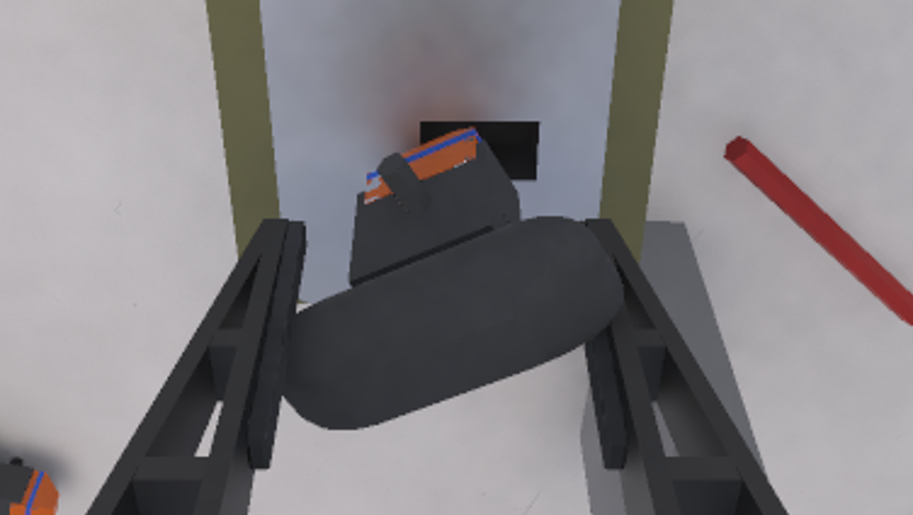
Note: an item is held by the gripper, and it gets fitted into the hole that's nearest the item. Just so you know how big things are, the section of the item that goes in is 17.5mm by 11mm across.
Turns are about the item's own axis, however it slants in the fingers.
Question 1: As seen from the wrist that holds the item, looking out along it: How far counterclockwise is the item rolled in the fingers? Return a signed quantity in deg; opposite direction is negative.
28
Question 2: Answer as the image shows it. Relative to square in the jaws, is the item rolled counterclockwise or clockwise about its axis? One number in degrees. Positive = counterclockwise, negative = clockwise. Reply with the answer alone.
28
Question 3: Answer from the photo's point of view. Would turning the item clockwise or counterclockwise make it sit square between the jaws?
clockwise
